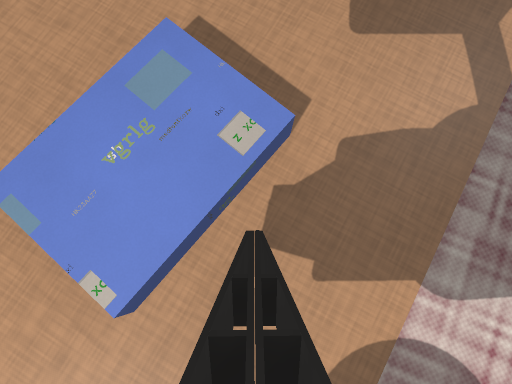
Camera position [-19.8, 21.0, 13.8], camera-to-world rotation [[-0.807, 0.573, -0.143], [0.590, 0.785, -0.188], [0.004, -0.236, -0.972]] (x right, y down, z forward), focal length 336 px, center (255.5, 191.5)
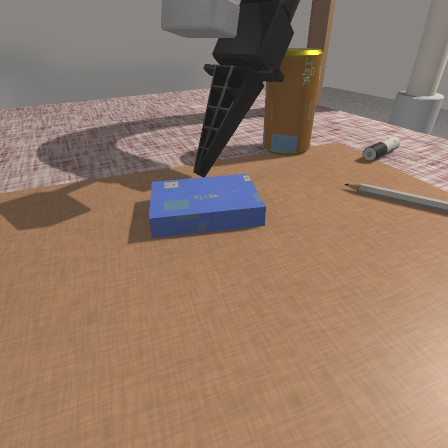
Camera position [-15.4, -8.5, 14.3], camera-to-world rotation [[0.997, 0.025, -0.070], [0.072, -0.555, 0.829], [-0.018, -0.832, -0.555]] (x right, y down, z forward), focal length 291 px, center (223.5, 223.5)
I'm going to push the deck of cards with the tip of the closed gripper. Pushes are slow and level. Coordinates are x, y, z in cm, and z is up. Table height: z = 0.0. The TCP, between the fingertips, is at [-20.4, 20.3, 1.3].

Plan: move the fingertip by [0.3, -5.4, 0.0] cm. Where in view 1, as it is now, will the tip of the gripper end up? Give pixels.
[167, 140]

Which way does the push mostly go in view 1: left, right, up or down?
up

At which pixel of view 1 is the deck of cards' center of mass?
[150, 159]

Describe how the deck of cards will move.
It slides, and turns counterclockwise by about 20° (seen from above).
